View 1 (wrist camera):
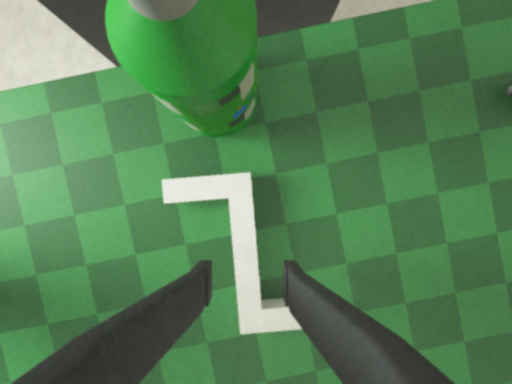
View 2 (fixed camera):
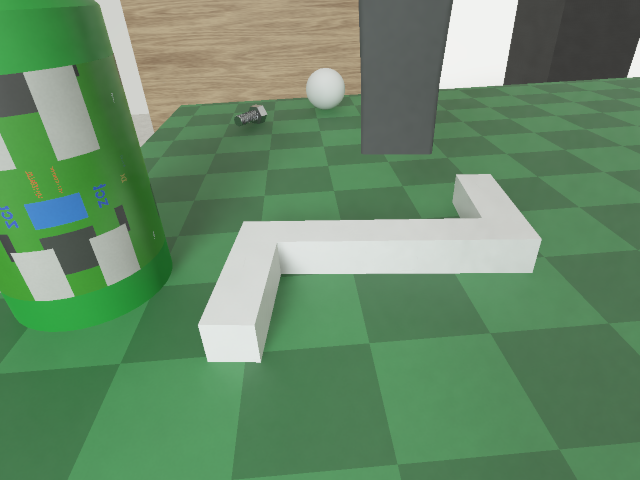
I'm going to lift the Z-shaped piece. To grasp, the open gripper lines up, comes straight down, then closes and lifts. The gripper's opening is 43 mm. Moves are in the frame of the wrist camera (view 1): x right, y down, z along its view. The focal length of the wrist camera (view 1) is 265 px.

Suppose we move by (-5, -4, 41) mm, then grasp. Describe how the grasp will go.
The fingers miss it, and close on air.

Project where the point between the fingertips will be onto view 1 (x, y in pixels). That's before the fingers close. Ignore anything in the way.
(242, 256)

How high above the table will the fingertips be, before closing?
19 mm

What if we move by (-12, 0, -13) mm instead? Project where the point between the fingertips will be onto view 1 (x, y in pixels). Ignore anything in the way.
(224, 286)

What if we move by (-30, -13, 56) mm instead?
(213, 240)
